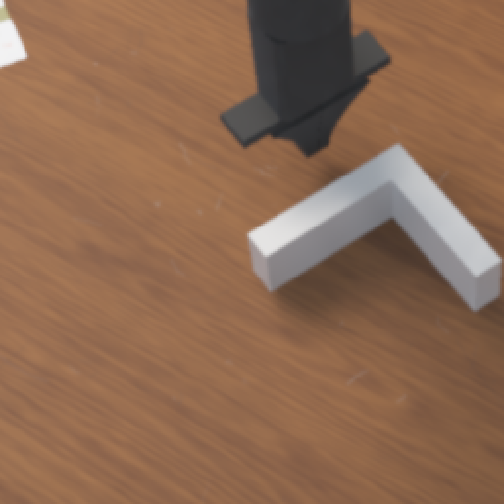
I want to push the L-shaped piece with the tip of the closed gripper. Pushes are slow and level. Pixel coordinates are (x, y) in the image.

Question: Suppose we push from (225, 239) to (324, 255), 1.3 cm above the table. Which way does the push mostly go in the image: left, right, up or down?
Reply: right

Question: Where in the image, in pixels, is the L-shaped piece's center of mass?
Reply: (382, 226)

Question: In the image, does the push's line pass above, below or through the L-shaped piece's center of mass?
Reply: Below it

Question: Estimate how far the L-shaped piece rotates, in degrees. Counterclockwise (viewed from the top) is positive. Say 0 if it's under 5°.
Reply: 24
